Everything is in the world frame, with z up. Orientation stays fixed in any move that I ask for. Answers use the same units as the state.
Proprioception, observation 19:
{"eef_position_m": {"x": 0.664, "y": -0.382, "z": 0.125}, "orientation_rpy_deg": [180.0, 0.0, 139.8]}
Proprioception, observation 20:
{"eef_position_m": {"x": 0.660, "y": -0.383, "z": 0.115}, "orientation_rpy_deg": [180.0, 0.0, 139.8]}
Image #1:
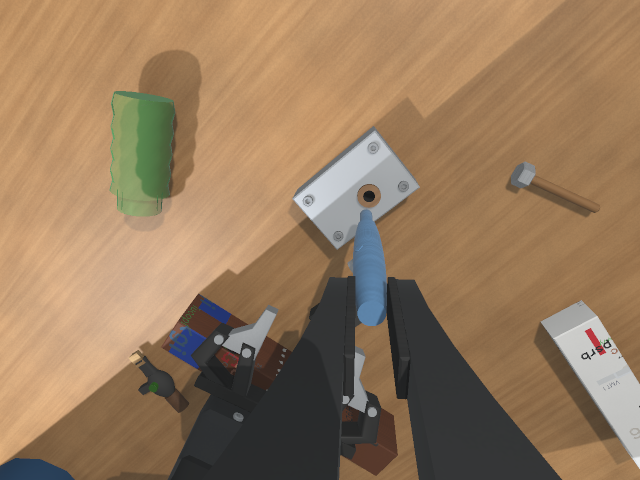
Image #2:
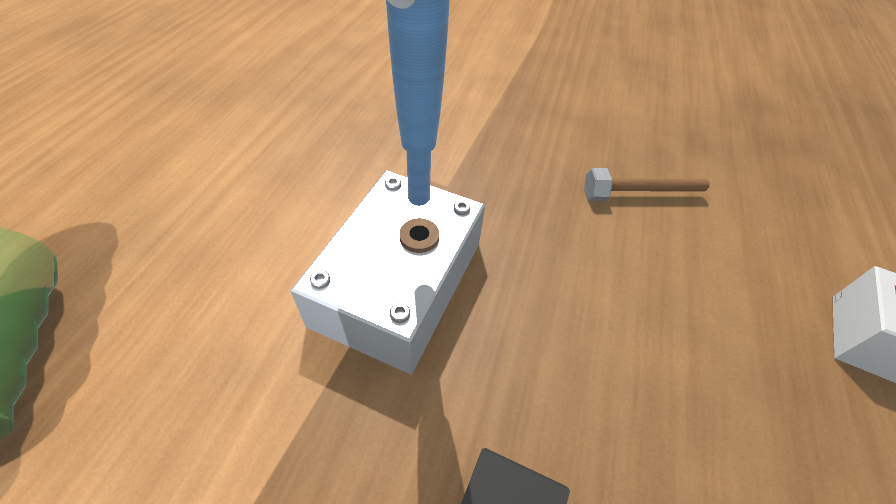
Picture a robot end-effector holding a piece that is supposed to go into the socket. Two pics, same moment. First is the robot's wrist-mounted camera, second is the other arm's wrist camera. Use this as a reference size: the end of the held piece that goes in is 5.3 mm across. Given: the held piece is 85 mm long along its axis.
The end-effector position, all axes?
{"x": 0.660, "y": -0.383, "z": 0.115}

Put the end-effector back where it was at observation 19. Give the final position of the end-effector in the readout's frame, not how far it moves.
{"x": 0.664, "y": -0.382, "z": 0.125}

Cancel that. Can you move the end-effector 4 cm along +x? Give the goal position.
{"x": 0.700, "y": -0.383, "z": 0.115}

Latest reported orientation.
[180.0, 0.0, 139.8]
